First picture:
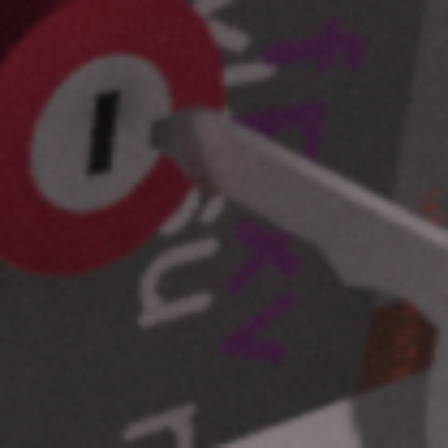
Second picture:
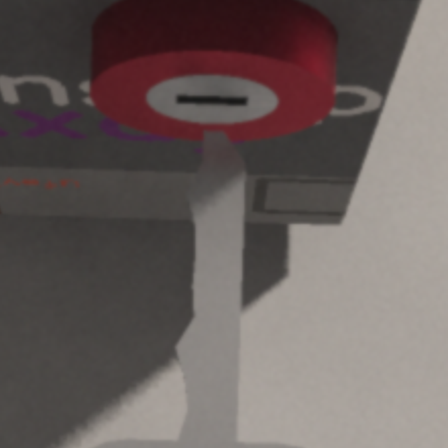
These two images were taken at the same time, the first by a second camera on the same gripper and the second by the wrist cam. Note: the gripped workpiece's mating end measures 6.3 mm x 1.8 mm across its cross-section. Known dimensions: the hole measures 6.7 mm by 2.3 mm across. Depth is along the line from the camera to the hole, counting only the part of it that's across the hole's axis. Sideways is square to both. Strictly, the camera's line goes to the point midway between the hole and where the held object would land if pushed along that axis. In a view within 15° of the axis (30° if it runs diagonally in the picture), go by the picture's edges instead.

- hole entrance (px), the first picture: (102, 133)
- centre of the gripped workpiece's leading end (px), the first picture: (159, 132)
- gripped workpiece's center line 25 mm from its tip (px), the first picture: (407, 266)
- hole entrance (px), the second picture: (212, 99)
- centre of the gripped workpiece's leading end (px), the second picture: (213, 134)
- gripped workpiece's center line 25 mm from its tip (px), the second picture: (205, 395)
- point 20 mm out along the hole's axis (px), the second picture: (203, 312)
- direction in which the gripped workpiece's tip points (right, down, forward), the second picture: [0.03, -1.00, 0.00]
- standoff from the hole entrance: 2 mm
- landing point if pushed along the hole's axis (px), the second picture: (214, 113)
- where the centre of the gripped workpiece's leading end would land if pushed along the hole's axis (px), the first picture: (143, 122)
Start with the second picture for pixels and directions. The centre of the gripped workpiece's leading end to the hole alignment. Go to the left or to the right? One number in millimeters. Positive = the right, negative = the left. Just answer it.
0
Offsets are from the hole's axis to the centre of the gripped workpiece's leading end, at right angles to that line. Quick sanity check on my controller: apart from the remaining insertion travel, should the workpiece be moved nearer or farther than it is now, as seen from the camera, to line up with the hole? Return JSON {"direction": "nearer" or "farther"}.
{"direction": "nearer"}
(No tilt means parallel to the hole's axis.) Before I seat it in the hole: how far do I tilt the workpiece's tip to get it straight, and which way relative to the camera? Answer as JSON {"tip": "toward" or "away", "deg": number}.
{"tip": "away", "deg": 2}
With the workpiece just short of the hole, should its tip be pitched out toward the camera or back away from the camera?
Back away from the camera
